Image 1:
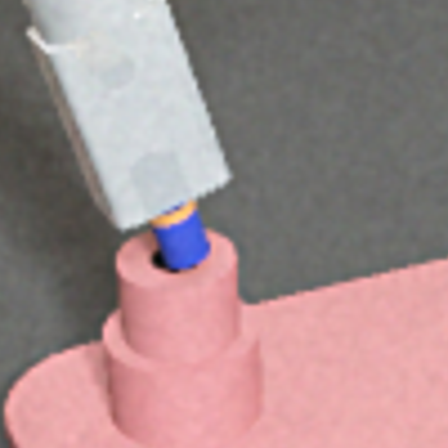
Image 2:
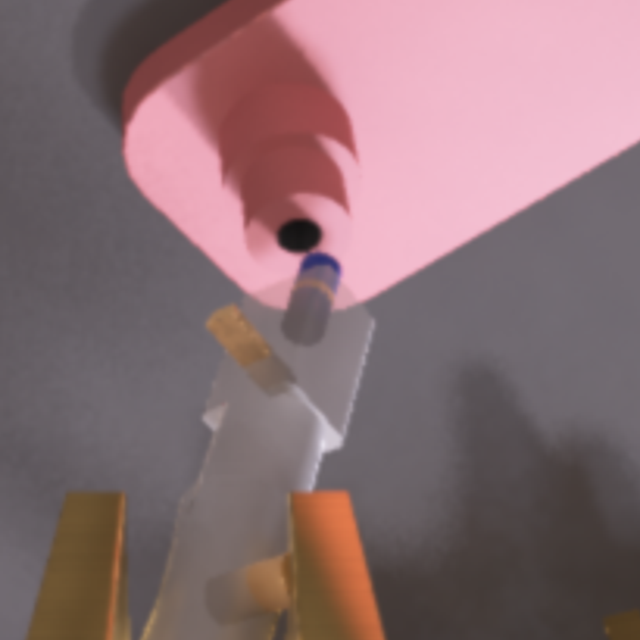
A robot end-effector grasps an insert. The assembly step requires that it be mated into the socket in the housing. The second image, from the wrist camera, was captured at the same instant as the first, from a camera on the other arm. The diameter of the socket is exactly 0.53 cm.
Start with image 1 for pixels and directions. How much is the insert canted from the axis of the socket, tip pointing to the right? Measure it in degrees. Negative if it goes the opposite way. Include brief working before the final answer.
Tip at (188, 256)
20 mm back along its center line: (118, 74)
If it were straight, that would be at (176, 72)
The difference has a component of 58.8 px to the left
At about 10.63 px/mm, that's 58.8 / 10.63 = 5.5 mm
Its tail end leans asin(5.5 / 20) = 16° that way, so its tip points to the right
Final answer: +16
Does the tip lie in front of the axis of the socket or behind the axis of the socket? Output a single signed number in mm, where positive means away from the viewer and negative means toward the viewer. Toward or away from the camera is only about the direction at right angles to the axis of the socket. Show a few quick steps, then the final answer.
Image 1: tip at (188, 256), socket at (176, 258)
Image 2: tip at (321, 267), socket at (299, 236)
Let g be the gap along the axis, d the offset away from image 1's camera, and s the offset to the right in image 1
s ≈ 1.3 mm
In image 1 it looks 0.1 mm out along the axis: 0.85 g + 0.52 d = 0.1
In image 2 it looks 3.9 mm out along the axis: 0.65 g - 0.74 d - 0.16 s = 3.9
Solving: g = 2.3 mm, d = -3.5 mm
Final answer: -3.5
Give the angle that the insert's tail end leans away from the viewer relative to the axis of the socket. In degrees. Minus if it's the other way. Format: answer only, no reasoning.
+6
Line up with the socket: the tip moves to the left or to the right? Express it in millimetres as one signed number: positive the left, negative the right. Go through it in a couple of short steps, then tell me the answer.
Tip at (188, 256), socket at (176, 258)
Gap along the axis ≈ 2.2 mm
Pushed straight in, it lands at (190, 276)
Its miss has a component of 12.7 px to the right
Scale that way ≈ 9.99 px/mm
Offset = 12.7 / 9.99 = 1.3 mm
Final answer: +1.3
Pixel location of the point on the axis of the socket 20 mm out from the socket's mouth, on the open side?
(163, 76)
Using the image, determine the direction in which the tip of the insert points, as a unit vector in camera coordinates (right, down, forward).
[0.31, 0.76, 0.58]
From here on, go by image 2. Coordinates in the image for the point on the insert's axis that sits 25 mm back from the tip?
(274, 422)
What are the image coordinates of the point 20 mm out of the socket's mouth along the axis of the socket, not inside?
(317, 359)
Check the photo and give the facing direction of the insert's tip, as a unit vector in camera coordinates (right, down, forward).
[0.23, -0.68, 0.70]
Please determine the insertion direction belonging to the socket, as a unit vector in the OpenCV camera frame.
[-0.06, -0.69, 0.72]
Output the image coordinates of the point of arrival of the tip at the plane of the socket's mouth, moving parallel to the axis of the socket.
(319, 254)
